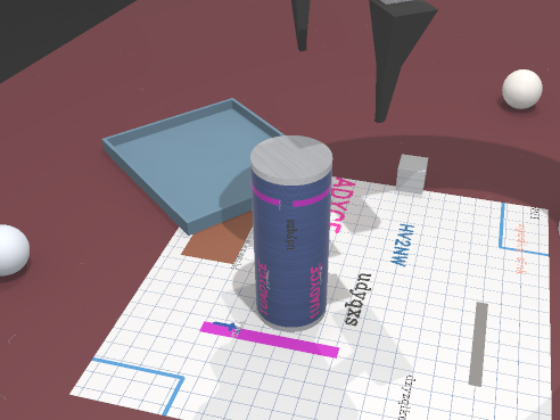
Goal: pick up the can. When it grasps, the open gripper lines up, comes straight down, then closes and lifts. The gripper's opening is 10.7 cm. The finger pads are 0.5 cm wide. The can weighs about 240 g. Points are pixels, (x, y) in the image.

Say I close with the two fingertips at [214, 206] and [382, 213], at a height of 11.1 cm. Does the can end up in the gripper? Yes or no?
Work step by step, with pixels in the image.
Way in: clear.
The fingers overlap it by 2.3 cm from their tips.
They meet a corner or a slope.
That's too steep for friction to hold.
Answer: No
